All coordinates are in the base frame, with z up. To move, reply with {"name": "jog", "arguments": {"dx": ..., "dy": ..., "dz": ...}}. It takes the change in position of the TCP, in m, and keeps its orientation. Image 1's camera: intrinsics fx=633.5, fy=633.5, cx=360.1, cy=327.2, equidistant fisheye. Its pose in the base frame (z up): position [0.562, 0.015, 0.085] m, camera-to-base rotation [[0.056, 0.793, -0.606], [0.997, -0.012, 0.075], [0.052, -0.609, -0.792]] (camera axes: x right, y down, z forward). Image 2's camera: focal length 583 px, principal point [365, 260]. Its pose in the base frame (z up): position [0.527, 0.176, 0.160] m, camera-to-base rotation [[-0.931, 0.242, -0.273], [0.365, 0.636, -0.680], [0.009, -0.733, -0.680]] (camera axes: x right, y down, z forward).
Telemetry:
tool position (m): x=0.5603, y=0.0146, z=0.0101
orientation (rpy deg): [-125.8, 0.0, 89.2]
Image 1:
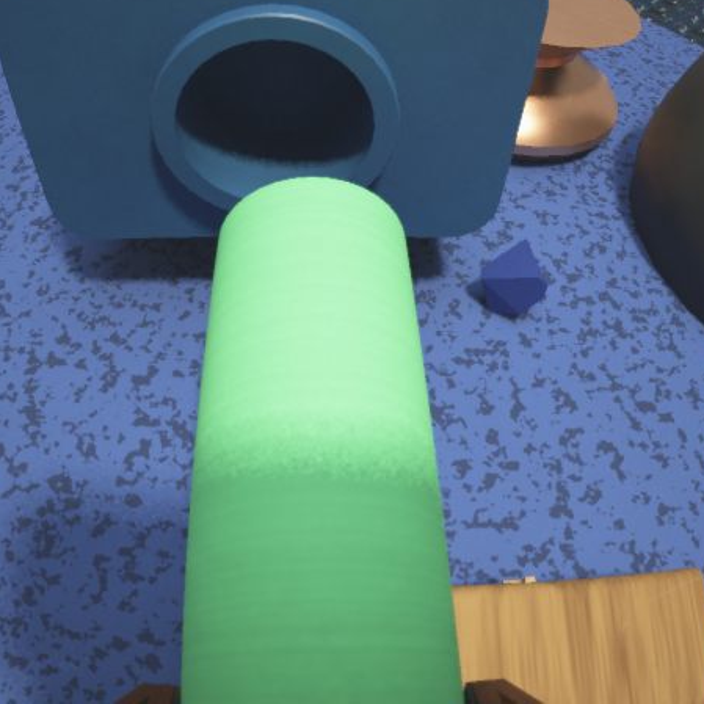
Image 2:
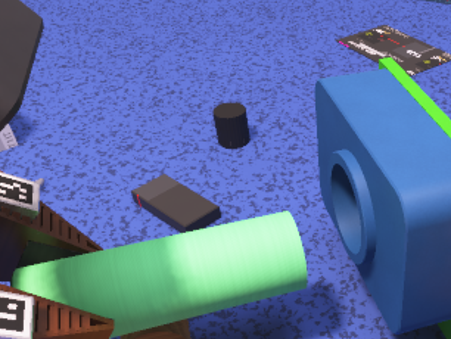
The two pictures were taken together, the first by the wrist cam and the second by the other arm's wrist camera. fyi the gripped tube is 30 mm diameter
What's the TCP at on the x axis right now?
0.5603
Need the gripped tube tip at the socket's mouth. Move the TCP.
{"name": "jog", "arguments": {"dx": -0.0225, "dy": -0.0067, "dz": 0.0083}}
